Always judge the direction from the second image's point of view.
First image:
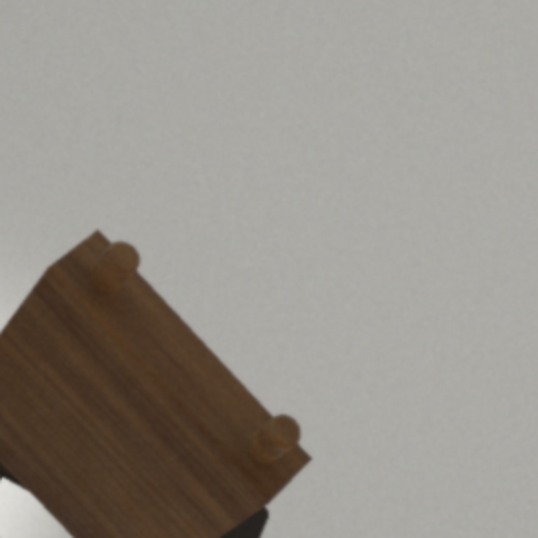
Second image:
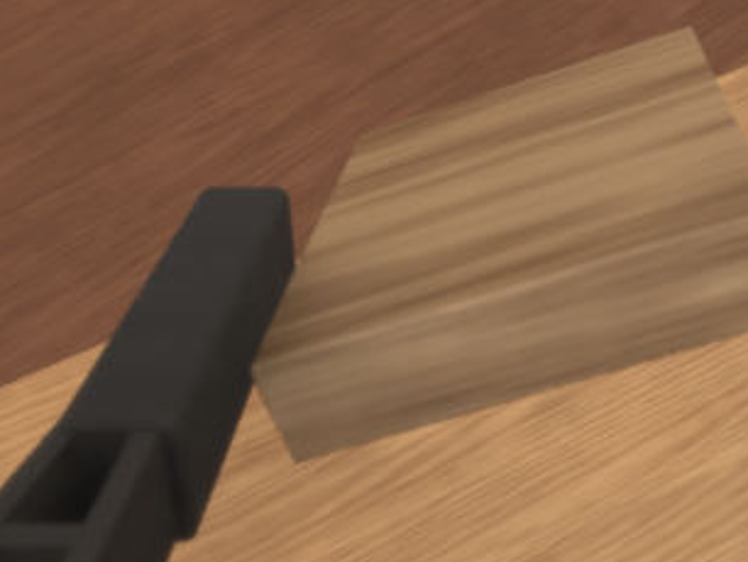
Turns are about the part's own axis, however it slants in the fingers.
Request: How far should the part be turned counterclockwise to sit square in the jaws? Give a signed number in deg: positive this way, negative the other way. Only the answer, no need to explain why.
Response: -19.4

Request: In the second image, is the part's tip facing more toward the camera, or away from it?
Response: away
